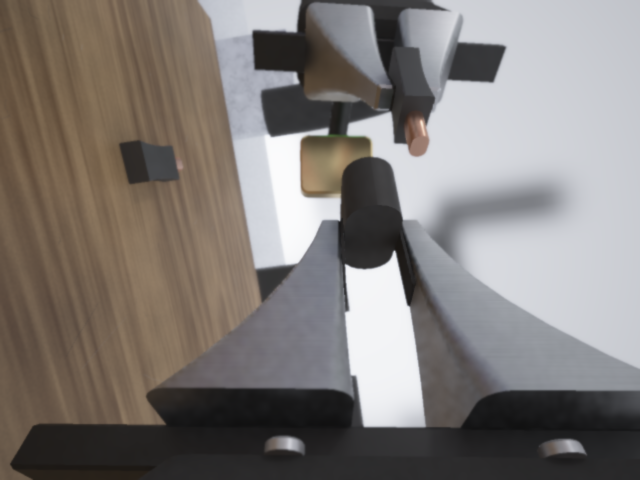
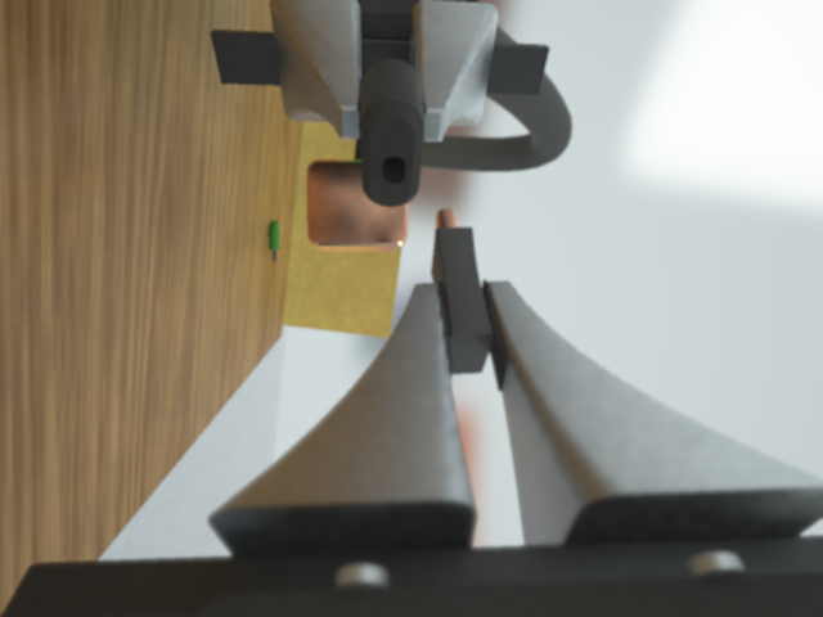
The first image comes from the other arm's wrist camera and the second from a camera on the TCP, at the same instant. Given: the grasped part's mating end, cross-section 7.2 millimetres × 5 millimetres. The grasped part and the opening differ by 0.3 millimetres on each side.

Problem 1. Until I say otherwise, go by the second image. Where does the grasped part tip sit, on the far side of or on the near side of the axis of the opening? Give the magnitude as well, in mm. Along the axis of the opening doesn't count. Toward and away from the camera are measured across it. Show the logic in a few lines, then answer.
Tip at (445, 218), opening at (393, 170)
Gap along the axis ≈ 3.0 mm
Pushed straight in, it lands at (444, 210)
Its miss has a component of 43.1 px to the far side
Scale that way ≈ 3.15 px/mm
Offset = 43.1 / 3.15 = 13.7 mm
So: Far side, 13.7 mm
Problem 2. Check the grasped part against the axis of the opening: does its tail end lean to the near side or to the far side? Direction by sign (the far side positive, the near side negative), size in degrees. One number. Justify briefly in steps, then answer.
If it were straight, the grasped part would be seen about 45° from end-on
It's seen about 44° from end-on
Its tail end leans 45 - 44 = 1° to the near side, so its tip points to the far side
So: -1
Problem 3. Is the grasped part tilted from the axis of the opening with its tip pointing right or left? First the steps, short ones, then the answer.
Tip at (445, 218)
30 mm back along its center line: (460, 314)
If it were straight, that would be at (455, 316)
The difference has a component of 5.3 px right
At about 4.61 px/mm, that's 5.3 / 4.61 = 1.1 mm
Its tail end leans asin(1.1 / 30) = 2° that way, so its tip points left
So: Left
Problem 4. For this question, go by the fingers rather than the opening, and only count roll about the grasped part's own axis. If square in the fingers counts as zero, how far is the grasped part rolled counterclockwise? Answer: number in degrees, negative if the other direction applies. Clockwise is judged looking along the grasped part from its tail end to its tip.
-3
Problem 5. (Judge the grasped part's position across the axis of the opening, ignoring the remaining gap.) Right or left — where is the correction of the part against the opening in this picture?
Left
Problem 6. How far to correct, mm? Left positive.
11.9 mm
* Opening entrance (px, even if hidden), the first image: (366, 186)
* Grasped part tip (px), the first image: (419, 146)
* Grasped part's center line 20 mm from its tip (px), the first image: (409, 105)
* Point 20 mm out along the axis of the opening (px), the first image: (360, 142)
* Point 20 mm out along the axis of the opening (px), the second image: (394, 232)
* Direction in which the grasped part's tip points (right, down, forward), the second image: [-0.07, -0.81, 0.58]
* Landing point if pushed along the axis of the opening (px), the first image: (421, 154)
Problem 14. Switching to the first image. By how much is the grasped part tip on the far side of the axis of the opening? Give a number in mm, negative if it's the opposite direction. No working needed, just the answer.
-7.6
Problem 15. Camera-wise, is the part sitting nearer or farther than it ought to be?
nearer
